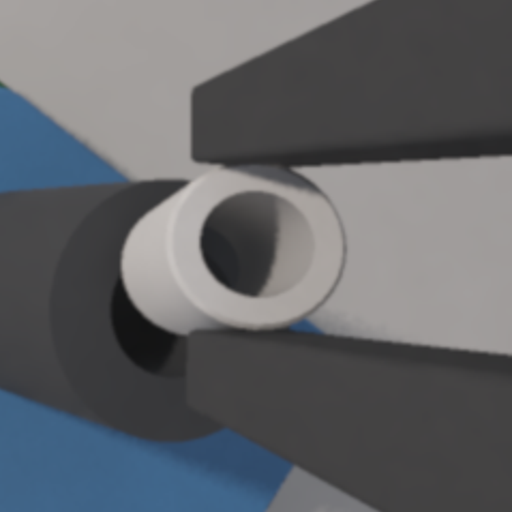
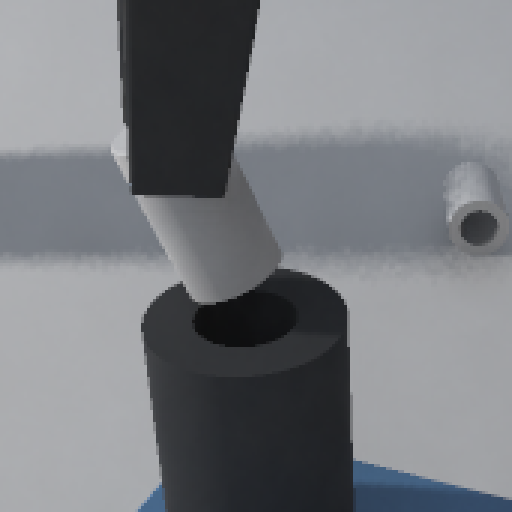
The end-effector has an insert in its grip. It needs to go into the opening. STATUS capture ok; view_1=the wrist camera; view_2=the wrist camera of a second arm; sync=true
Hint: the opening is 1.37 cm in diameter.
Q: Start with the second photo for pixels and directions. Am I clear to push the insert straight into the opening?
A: Not yet. Tilt the insert's tail end 21° right and 5° toward the camera, pivoting on its tip. Shift the insert 1 mm right and 4 mm toward the camera. Then guide it straight in.
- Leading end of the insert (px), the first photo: (193, 267)
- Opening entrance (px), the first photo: (172, 310)
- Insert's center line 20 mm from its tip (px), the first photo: (248, 246)
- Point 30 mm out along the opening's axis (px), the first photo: (395, 339)
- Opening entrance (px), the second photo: (245, 318)
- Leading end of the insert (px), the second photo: (236, 273)
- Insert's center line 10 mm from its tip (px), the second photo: (202, 209)
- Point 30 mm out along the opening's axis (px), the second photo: (227, 102)
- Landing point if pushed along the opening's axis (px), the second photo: (238, 301)
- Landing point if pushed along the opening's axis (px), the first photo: (169, 265)

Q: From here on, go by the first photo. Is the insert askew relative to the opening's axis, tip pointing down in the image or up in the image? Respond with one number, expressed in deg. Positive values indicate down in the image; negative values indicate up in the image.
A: 5

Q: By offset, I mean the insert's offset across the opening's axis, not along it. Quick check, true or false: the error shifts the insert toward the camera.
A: True
